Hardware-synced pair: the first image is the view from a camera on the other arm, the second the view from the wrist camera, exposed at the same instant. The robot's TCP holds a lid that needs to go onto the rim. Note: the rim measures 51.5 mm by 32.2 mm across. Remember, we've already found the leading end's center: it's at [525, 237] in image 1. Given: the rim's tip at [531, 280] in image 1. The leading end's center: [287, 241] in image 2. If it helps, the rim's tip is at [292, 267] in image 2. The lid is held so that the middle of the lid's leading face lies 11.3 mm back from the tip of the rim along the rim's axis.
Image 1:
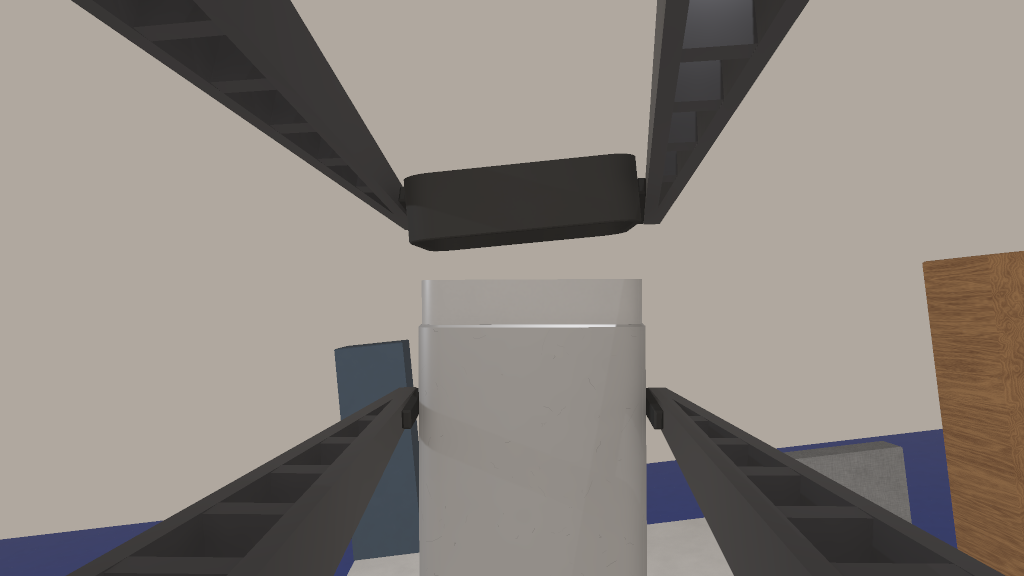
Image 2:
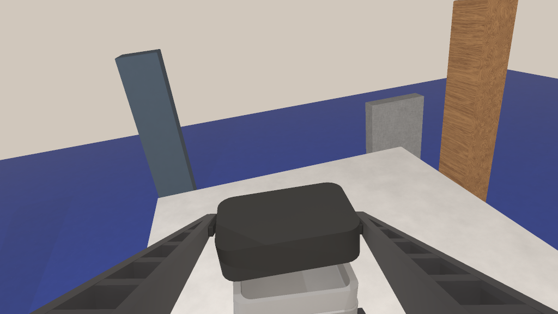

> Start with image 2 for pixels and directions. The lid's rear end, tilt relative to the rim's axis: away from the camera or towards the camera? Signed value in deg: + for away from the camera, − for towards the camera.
-1
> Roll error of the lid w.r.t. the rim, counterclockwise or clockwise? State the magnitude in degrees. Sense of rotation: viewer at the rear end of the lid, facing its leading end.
1 degree clockwise
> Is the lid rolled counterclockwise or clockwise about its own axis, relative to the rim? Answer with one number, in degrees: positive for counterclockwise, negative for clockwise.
-1
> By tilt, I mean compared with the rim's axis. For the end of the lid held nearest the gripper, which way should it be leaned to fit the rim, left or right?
right
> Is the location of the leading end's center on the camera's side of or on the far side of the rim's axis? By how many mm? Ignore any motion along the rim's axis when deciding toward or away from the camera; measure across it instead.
3.8 mm to the far side
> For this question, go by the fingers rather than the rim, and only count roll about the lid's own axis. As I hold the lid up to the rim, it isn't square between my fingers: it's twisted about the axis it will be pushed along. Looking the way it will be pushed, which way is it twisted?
Counterclockwise
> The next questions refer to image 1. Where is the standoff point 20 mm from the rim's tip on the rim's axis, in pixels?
[530, 201]
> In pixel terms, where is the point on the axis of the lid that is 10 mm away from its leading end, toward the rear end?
[522, 199]
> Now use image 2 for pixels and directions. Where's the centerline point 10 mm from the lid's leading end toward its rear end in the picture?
[285, 222]
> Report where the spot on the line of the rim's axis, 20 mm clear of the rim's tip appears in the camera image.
[291, 230]
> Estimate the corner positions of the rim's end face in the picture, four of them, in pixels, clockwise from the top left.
[232, 249], [338, 238], [361, 289], [233, 305]
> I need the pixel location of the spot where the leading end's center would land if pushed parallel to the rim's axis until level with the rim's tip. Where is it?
[287, 261]
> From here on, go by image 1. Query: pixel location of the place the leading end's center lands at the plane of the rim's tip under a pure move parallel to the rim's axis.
[526, 281]
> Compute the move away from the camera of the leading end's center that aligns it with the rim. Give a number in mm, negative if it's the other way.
-4.1
